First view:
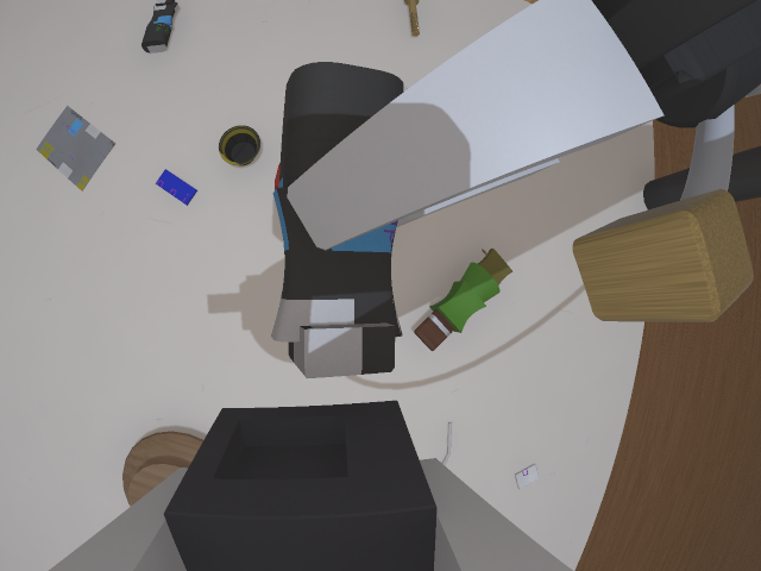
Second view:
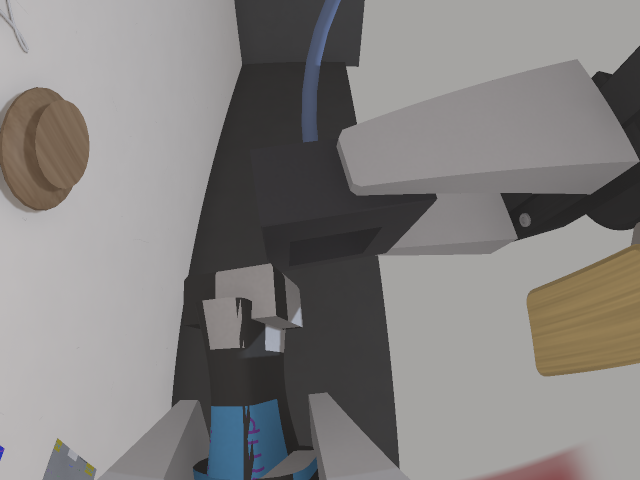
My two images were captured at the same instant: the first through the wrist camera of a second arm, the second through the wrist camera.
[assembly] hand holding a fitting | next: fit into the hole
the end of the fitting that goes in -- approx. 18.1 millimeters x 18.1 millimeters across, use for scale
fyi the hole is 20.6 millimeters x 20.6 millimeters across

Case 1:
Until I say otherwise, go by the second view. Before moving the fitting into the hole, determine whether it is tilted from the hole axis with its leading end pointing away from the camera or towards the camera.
Away
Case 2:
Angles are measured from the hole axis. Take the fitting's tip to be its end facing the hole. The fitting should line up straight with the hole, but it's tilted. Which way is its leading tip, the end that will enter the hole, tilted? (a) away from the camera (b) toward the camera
a
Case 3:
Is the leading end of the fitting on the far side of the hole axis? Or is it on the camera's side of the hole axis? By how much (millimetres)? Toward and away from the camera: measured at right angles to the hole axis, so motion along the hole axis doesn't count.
Camera's side, 11.0 mm
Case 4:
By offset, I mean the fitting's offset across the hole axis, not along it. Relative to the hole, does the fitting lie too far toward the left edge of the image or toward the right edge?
It lies too far toward the left edge.
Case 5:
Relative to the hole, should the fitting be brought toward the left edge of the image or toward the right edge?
It should be brought toward the right edge.
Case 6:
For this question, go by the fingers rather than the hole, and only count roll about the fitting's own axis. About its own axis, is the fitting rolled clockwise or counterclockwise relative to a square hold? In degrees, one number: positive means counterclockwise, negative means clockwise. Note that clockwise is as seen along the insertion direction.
16
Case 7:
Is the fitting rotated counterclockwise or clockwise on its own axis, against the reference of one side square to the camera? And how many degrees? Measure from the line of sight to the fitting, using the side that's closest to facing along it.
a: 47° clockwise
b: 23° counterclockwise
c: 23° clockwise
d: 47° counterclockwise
b
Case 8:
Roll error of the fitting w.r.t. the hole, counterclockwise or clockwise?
Counterclockwise
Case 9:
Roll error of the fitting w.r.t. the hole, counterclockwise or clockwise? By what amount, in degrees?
Counterclockwise, 16°
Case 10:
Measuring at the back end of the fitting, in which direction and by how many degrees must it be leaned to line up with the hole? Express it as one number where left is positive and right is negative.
-6°
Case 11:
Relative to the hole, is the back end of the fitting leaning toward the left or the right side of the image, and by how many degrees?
Toward the left side, 6 degrees
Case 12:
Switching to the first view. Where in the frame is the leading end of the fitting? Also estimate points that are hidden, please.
(337, 365)
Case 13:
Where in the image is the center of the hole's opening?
(285, 444)
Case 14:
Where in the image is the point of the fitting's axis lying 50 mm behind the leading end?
(342, 131)
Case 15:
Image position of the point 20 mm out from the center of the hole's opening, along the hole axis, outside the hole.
(271, 332)
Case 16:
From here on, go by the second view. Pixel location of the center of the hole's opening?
(331, 248)
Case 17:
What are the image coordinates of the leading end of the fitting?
(245, 281)
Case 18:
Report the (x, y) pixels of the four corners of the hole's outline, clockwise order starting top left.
(290, 242), (382, 226), (362, 253), (289, 266)
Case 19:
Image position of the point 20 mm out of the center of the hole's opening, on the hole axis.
(349, 329)
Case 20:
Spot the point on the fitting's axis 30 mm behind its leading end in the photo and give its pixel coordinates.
(256, 431)
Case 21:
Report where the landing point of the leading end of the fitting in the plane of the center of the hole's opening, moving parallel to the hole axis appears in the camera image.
(240, 251)
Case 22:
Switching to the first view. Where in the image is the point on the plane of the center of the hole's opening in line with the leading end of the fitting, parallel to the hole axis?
(339, 393)
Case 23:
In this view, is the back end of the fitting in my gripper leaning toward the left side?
No
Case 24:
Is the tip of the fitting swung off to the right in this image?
No.
